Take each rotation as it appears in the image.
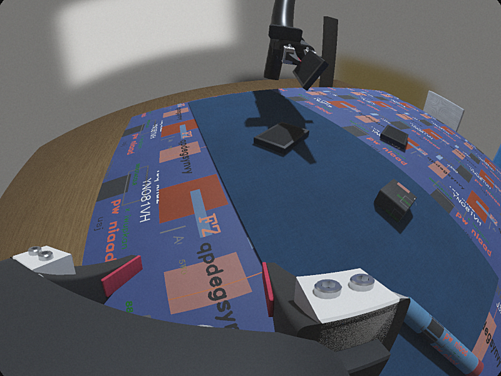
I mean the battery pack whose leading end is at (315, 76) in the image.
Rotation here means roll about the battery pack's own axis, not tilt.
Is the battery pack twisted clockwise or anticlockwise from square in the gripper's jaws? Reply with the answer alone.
Clockwise
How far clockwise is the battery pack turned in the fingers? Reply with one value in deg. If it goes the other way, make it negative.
25.8
